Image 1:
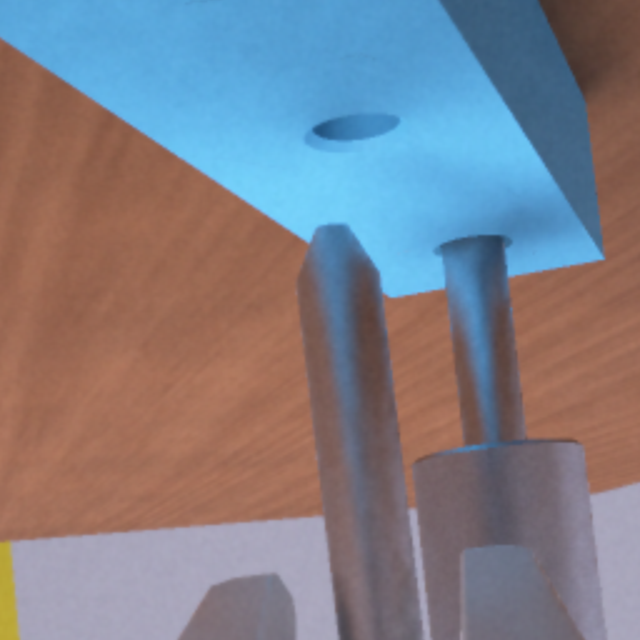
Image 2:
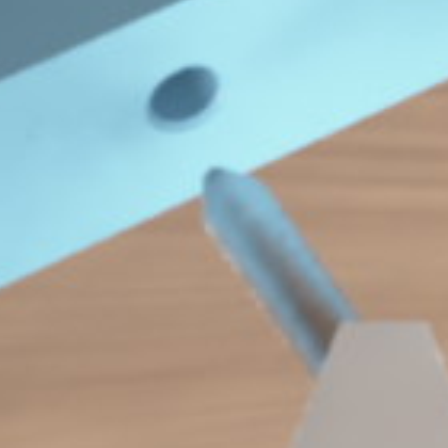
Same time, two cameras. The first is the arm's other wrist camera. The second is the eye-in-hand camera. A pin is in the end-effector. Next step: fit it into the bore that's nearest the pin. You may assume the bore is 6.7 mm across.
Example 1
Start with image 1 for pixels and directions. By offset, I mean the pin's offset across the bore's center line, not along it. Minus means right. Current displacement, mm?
2.7 mm

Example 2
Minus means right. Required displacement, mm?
-2.7 mm

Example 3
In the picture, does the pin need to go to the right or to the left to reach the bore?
It needs to go to the right.

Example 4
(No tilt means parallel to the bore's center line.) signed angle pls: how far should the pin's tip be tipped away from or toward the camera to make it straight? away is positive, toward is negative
+5°

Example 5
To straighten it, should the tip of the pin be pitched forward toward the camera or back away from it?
The tip should be pitched back away from the camera.
